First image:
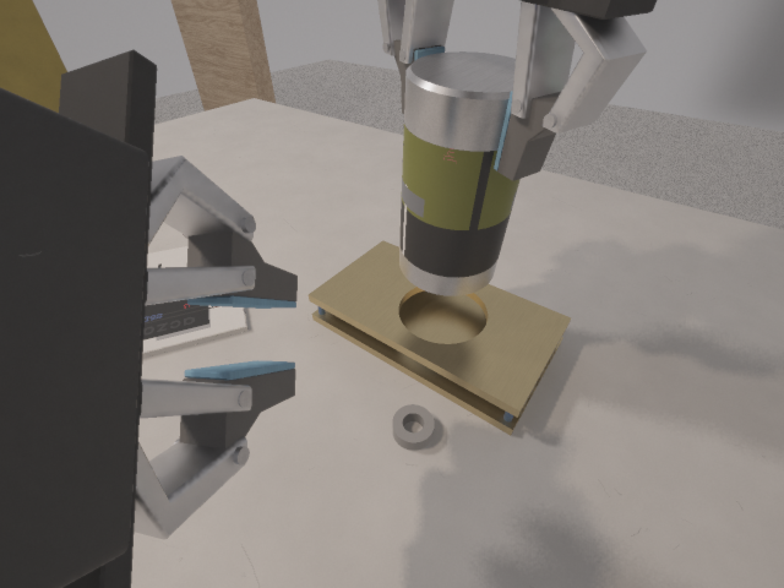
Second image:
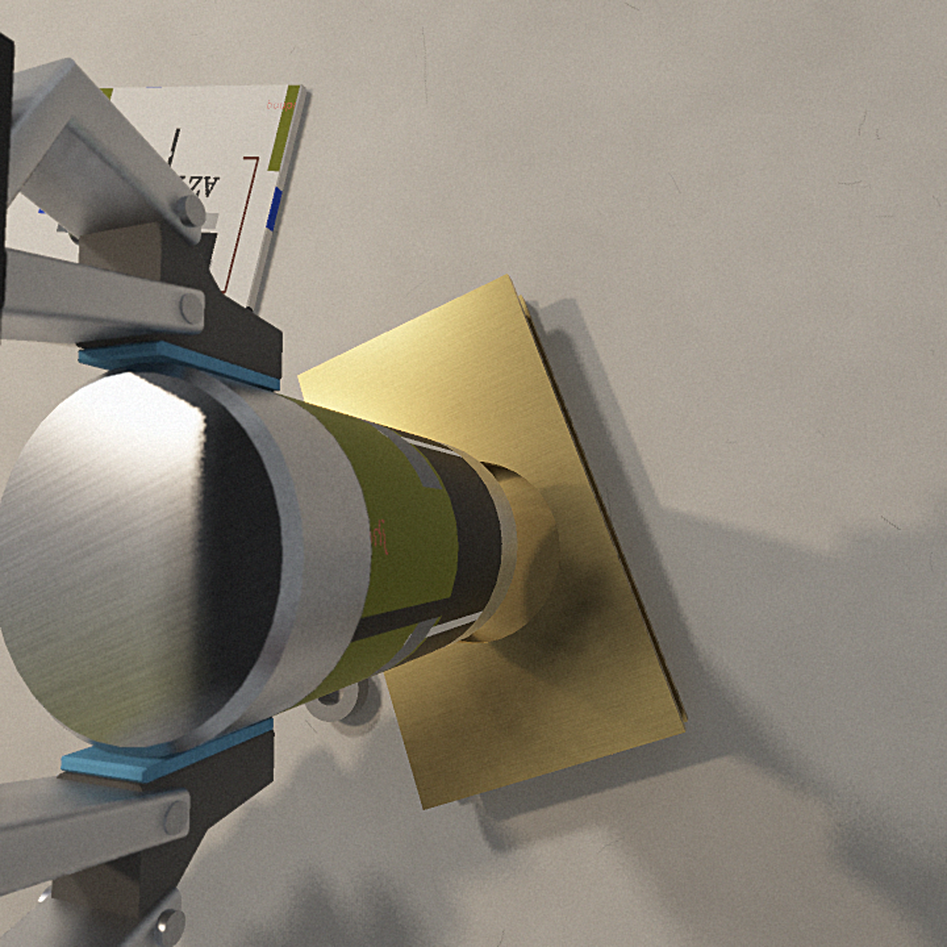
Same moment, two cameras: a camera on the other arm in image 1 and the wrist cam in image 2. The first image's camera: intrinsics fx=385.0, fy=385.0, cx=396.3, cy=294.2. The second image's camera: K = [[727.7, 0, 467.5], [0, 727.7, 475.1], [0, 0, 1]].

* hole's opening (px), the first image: (442, 310)
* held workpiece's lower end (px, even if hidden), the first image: (446, 264)
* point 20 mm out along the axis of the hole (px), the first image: (445, 288)
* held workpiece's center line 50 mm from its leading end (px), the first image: (457, 192)
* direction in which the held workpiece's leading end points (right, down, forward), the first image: [-0.02, 0.70, 0.71]
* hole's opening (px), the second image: (470, 550)
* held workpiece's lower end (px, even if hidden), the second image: (420, 543)
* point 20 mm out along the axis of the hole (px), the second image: (450, 547)
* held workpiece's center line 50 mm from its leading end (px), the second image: (330, 547)
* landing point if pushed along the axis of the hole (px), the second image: (465, 551)
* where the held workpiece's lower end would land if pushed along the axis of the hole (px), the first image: (441, 311)
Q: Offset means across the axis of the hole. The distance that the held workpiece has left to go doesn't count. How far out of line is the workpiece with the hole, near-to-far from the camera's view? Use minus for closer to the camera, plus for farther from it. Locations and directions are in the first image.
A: -1.2 mm
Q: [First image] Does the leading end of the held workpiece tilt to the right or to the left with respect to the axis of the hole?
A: left
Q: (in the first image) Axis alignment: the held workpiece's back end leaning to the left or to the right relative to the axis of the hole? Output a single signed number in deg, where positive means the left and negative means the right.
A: -2
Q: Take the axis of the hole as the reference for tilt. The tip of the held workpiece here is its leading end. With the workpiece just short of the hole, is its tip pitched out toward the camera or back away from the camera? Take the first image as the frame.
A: Back away from the camera
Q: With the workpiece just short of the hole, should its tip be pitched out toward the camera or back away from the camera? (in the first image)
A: Out toward the camera
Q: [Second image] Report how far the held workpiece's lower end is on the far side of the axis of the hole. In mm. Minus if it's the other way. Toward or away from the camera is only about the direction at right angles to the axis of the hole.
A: 1.6
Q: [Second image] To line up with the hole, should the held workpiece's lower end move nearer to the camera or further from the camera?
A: nearer
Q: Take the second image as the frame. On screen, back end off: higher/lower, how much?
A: Lower, 5°
